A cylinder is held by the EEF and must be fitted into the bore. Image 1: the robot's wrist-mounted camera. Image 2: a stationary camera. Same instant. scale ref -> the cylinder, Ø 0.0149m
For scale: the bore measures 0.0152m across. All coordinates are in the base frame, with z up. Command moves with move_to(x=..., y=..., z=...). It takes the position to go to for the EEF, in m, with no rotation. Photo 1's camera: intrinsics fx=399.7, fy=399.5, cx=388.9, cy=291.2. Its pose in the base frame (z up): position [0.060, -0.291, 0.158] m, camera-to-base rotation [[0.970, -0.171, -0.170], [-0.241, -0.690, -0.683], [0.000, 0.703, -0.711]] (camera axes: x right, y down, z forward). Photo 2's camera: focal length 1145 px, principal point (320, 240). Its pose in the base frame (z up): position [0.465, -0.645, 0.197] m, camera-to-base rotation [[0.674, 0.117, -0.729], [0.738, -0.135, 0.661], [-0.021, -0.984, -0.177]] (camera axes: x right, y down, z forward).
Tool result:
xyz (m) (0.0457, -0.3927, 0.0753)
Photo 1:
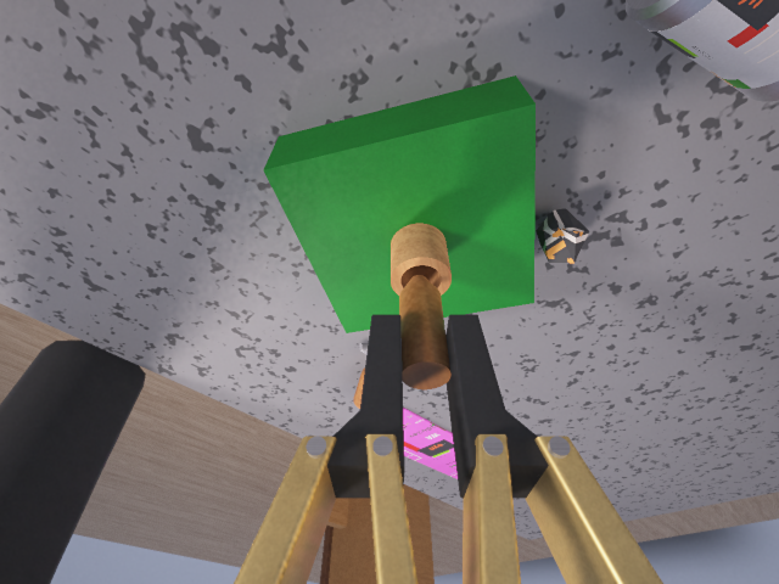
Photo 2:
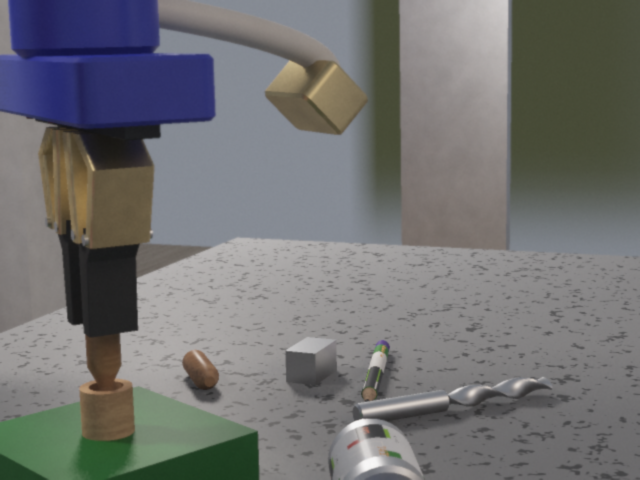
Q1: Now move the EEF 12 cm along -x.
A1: move_to(x=-0.0743, y=-0.3927, z=0.0753)
